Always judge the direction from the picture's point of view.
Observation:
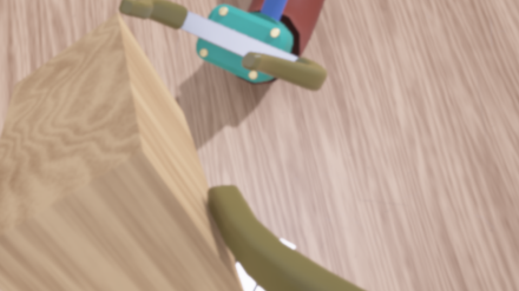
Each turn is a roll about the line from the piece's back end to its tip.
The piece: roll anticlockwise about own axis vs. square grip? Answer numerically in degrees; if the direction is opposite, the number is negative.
31
